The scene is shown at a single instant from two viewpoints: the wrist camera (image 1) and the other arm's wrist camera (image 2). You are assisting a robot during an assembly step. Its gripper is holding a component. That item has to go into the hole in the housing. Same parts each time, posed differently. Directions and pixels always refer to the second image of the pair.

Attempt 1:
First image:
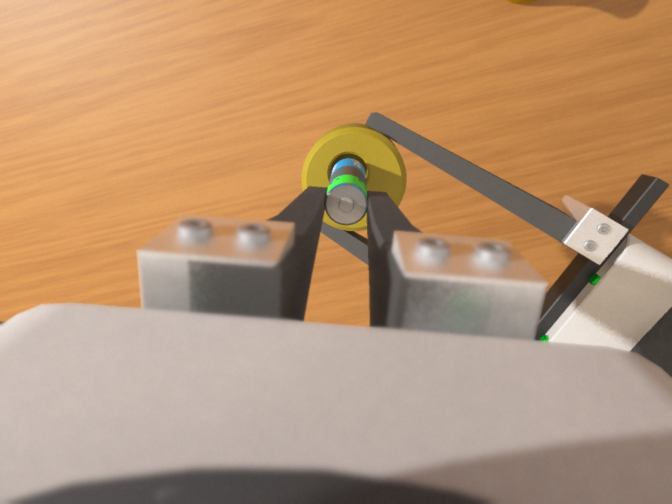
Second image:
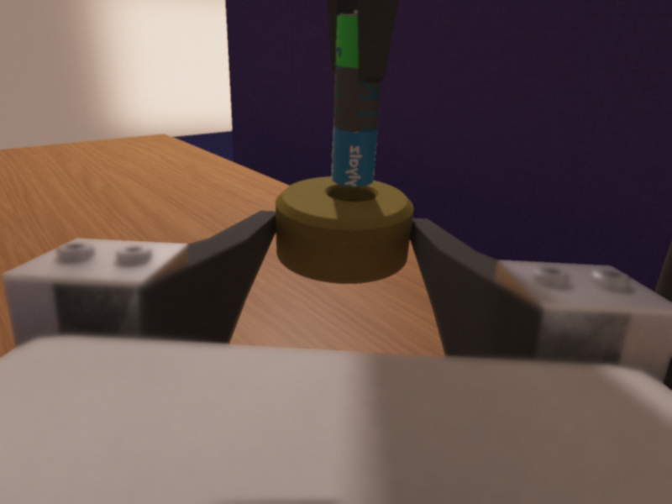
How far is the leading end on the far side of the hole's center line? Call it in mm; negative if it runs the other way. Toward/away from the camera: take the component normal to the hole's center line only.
0
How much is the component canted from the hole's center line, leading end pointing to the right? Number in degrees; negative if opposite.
0.0
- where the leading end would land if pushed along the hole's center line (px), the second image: (351, 192)

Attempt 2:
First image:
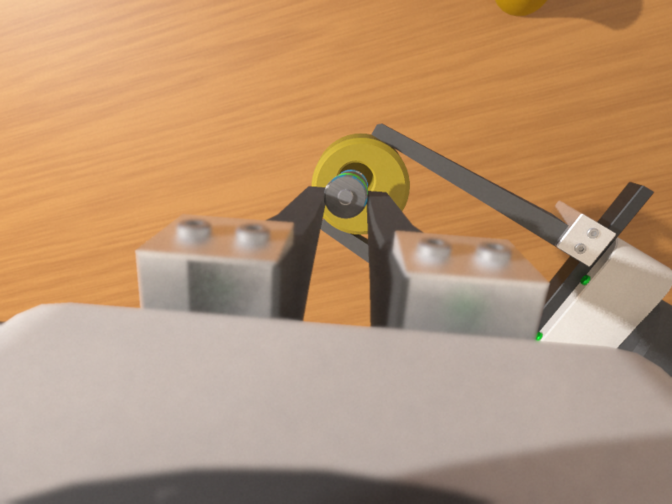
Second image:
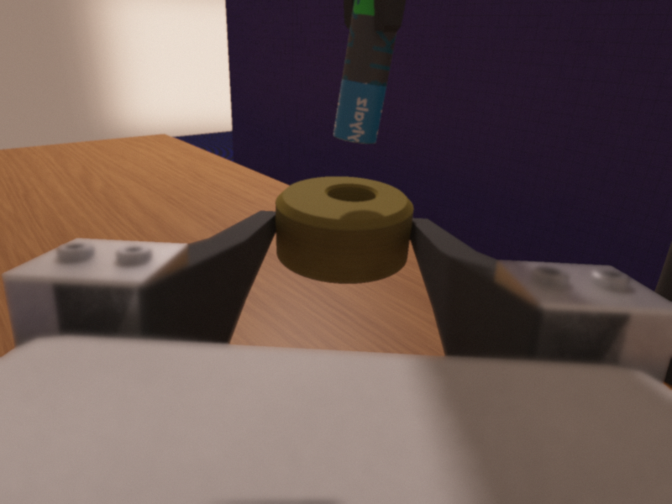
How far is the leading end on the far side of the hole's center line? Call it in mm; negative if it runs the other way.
2
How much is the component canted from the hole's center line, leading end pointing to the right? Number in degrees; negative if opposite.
-6.6
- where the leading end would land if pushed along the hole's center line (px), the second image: (351, 190)
